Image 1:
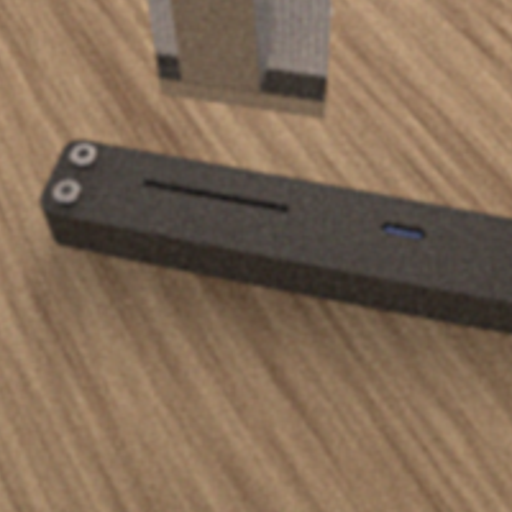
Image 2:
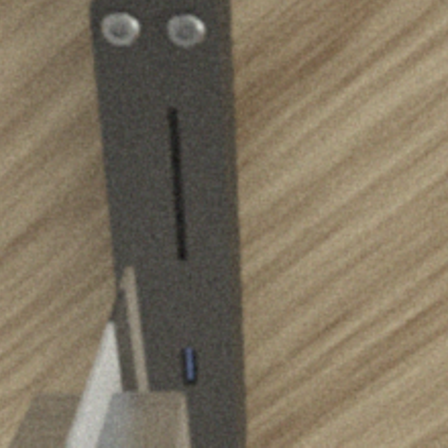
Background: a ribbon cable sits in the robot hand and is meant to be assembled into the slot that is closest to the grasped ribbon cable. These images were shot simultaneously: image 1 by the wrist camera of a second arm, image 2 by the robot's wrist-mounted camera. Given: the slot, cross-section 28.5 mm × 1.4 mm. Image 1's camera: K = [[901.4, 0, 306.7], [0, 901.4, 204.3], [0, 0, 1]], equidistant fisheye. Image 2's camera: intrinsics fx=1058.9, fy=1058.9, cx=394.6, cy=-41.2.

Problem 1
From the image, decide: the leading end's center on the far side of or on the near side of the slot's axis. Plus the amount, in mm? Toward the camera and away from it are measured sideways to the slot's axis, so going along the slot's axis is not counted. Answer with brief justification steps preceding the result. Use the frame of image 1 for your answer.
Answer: Image 1: leading end at (242, 105), slot at (215, 195)
Image 2: leading end at (140, 350), slot at (177, 188)
Let g be the gap along the axis, d the offset away from image 1's camera, and s the offset to the right in image 1
s ≈ 6.1 mm
In image 1 it looks 14.4 mm out along the axis: 0.6 g + 0.8 d - 0.02 s = 14.4
In image 2 it looks 21.5 mm out along the axis: 0.61 g - 0.47 d + 0.64 s = 21.5
Solving: g = 27.1 mm, d = -2.2 mm
Final answer: 2.2 mm to the near side
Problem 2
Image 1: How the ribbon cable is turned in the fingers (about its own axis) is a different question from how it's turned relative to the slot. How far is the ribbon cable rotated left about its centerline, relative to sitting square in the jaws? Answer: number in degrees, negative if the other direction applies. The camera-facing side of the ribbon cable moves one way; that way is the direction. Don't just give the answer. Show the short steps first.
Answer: Across its leading end, its midline runs from (163, 93) to (323, 117)
Square in the fingers, that would run from (163, 93) to (323, 117)
So it's rolled about 0°
Final answer: 0
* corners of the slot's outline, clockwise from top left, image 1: (145, 179), (288, 206), (287, 212), (143, 185)
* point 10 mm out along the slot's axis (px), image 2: (164, 229)
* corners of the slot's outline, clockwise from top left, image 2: (167, 109), (176, 109), (186, 262), (177, 261)
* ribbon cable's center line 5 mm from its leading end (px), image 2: (131, 379)
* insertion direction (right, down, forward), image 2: [0.00, -0.40, 0.92]
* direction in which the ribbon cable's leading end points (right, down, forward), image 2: [0.00, -0.40, 0.92]
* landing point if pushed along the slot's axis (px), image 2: (178, 222)
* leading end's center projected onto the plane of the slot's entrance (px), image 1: (247, 202)
